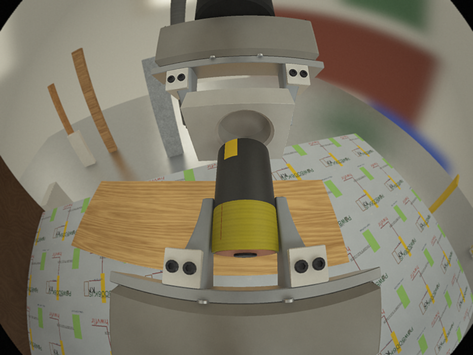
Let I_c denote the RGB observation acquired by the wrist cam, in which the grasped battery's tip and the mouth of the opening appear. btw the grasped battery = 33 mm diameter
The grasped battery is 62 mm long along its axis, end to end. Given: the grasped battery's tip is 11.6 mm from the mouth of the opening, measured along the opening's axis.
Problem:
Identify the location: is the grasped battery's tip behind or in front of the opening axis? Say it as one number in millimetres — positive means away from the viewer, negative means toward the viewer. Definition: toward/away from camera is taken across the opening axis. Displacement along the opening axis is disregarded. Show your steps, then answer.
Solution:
Leading end at (243,155), opening at (244,133)
Gap along the axis ≈ 11.6 mm
Pushed straight in, it lands at (243,142)
Its miss has a component of 8.7 px away from the viewer
Scale that way ≈ 1.05 px/mm
Offset = 8.7 / 1.05 = 8.3 mm
Final answer: 8.3
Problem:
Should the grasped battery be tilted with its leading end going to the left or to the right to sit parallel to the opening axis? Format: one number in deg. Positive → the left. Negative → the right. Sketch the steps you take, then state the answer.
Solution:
Leading end at (243,155)
50 mm back along its center line: (245,232)
If it were straight, that would be at (245,232)
The difference has a component of 0.0 px to the left
At about 1.97 px/mm, that's 0.0 / 1.97 = 0.0 mm
Its rear end leans asin(0.0 / 50) = 0° that way
Final answer: 0
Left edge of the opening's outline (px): (217,135)
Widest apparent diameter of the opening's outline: 54 px
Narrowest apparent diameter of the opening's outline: 39 px
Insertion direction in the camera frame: [0.00, -0.85, 0.53]
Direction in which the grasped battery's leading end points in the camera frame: [0.00, -0.85, 0.53]
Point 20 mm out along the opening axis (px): (245,157)
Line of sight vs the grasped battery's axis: 51°
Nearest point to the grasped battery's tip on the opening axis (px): (245,146)
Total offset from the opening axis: 8.4 mm
